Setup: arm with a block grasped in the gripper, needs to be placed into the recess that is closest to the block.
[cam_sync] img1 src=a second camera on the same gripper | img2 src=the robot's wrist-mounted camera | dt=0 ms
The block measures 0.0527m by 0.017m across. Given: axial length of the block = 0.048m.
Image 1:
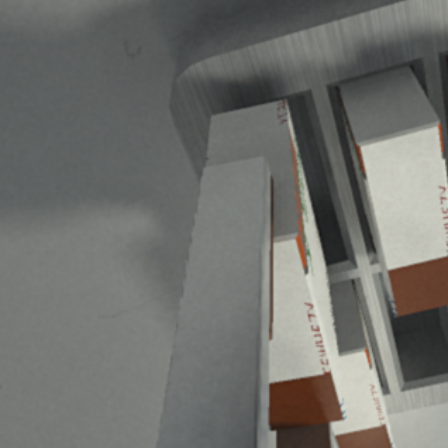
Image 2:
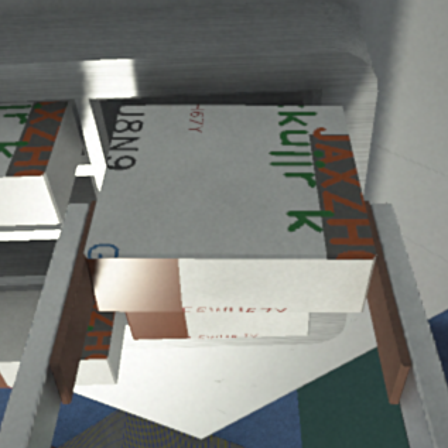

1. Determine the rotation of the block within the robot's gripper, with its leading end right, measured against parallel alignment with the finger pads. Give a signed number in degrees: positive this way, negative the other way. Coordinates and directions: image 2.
0

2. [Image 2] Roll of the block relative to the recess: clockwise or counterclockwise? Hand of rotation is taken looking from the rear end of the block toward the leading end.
clockwise

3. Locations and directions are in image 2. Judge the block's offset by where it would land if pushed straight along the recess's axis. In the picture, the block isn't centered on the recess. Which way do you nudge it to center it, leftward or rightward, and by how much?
Leftward, 6.0 mm

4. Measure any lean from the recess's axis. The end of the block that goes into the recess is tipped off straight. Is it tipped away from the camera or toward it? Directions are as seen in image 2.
away

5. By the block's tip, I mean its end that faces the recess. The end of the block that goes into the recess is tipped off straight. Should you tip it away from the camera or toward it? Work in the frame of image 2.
toward

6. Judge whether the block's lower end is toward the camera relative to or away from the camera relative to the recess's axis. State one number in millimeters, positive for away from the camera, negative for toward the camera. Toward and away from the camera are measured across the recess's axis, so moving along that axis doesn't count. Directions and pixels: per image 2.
-4.6

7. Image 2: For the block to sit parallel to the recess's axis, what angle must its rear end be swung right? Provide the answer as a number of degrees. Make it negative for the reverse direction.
1
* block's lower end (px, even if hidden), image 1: (274, 199)
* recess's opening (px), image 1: (295, 199)
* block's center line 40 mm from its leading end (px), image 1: (280, 319)
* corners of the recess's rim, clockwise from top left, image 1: (228, 119), (304, 98), (349, 265), (287, 280)
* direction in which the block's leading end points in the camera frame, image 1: [-0.03, -0.63, 0.78]
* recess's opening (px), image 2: (207, 128)
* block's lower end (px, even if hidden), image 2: (231, 132)
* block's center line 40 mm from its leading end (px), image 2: (230, 256)
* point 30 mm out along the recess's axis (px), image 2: (204, 213)
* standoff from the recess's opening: 6.9 mm
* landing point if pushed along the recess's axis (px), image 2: (231, 115)
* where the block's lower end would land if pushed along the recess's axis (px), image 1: (273, 184)
